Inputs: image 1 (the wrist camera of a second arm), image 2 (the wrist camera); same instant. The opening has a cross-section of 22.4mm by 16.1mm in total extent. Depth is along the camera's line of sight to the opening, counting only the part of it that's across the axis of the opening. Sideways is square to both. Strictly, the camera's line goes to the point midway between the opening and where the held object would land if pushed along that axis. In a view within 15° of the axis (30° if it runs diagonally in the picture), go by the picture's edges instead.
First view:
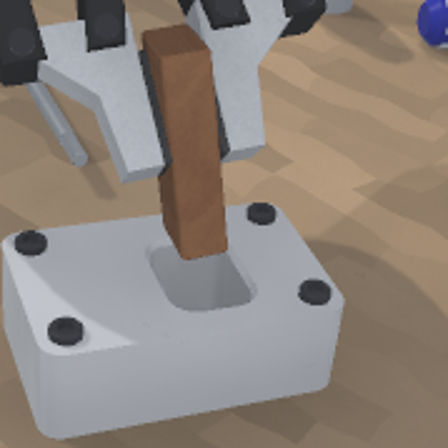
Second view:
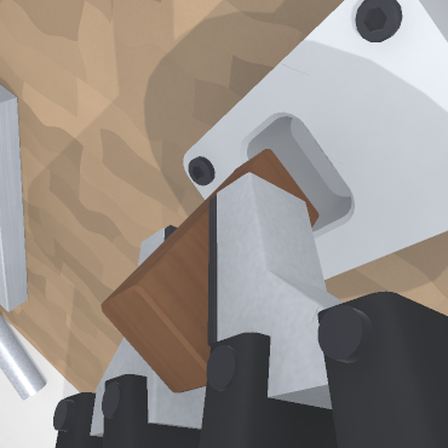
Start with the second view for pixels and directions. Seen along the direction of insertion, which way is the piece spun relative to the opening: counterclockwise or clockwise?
It's spun clockwise.
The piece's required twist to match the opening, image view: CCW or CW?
CCW
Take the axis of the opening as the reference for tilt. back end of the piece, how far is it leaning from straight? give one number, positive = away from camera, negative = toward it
-7°
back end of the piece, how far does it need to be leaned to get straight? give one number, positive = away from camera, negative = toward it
+7°
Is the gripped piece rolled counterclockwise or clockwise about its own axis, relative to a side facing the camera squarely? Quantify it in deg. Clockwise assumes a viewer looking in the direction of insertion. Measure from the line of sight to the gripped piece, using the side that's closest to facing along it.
18 degrees clockwise
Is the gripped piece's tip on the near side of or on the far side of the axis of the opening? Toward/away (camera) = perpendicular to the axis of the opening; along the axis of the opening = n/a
near side
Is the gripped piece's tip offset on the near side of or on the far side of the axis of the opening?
near side
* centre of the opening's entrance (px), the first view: (200, 271)
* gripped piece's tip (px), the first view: (195, 238)
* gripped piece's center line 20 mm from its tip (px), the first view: (185, 145)
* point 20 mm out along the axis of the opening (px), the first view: (209, 185)
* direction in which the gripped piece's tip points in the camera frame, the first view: [0.07, 0.86, 0.51]
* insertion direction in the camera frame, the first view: [-0.10, 0.81, 0.57]
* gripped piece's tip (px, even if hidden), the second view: (277, 192)
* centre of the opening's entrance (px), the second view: (293, 179)
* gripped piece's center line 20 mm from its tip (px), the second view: (229, 252)
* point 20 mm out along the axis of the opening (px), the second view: (232, 225)
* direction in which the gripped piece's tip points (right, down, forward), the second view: [0.45, -0.51, 0.73]
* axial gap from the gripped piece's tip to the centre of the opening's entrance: 8.1 mm
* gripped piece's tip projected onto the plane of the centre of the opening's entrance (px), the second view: (299, 174)
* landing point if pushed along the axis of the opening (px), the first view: (192, 272)
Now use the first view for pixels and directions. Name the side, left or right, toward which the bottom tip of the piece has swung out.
right
